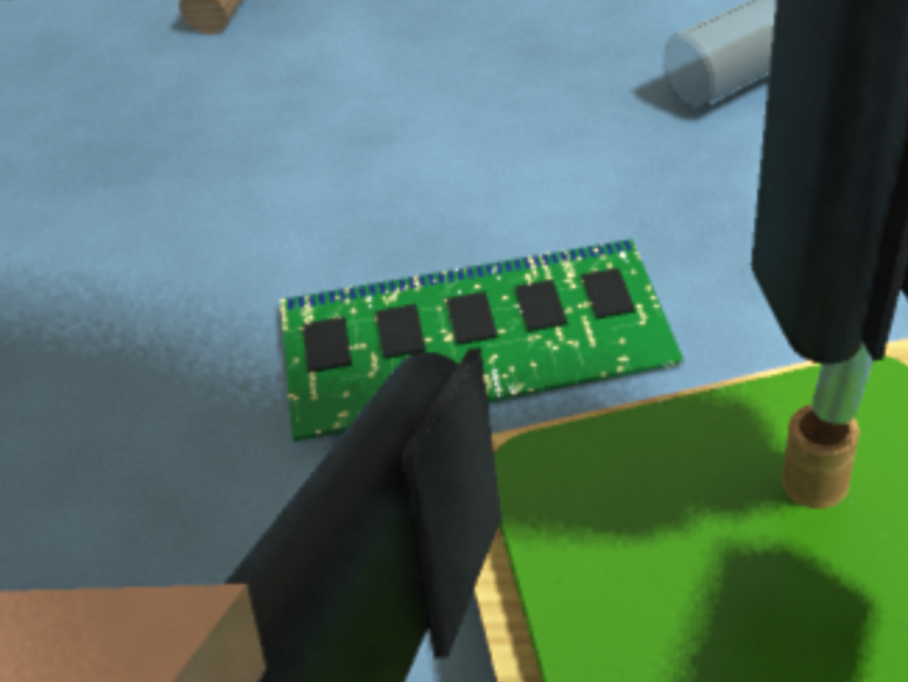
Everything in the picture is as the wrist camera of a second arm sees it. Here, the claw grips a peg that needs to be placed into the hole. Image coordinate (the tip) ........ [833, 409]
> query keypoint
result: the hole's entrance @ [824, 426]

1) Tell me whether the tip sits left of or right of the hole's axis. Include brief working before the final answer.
Tip at [833, 409], hole at [824, 426]
Gap along the axis ≈ 4.3 mm
Pushed straight in, it lands at [830, 429]
Its miss has a component of 6.8 px right
Scale that way ≈ 6.89 px/mm
Offset = 6.8 / 6.89 = 1.0 mm
So: Right
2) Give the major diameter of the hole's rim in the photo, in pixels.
50 px
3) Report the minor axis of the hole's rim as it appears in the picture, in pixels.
36 px
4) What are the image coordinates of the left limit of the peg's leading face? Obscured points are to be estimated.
[814, 405]
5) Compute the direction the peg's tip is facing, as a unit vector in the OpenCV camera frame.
[-0.12, 0.69, 0.72]
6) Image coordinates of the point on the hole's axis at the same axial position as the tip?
[827, 406]
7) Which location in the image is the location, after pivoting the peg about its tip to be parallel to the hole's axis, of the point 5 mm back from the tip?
[837, 384]
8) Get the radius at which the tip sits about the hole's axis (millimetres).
1.1 mm
